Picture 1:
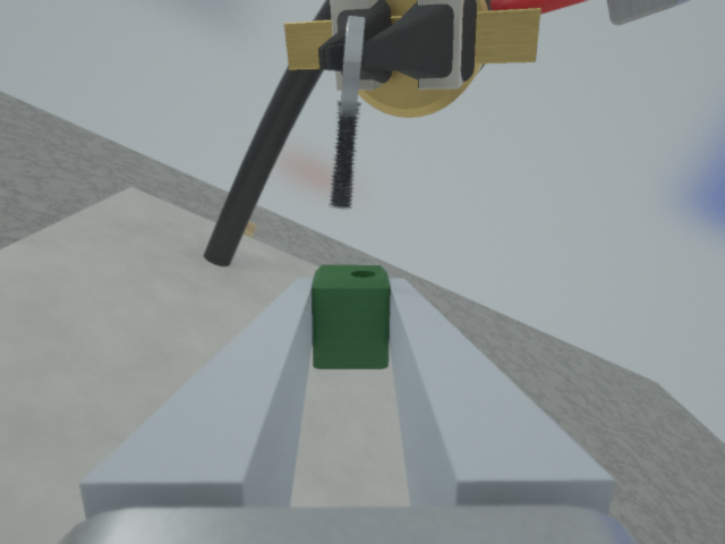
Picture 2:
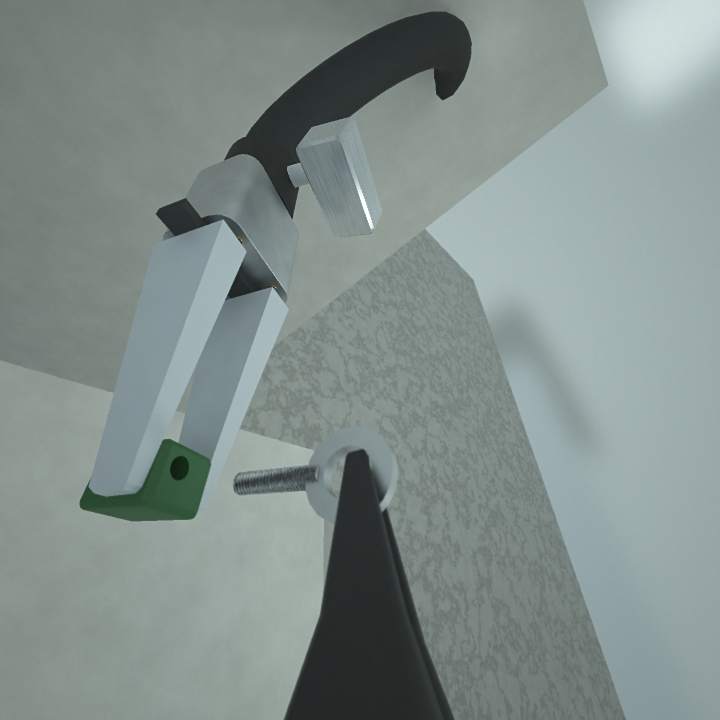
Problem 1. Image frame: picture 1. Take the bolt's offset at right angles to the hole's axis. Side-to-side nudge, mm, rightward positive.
7.6 mm

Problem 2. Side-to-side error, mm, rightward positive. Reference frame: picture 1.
-7.6 mm

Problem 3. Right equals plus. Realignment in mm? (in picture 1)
7.6 mm

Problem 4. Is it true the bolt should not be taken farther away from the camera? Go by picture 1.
Yes

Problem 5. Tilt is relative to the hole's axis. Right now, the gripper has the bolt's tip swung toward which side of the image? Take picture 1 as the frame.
Left
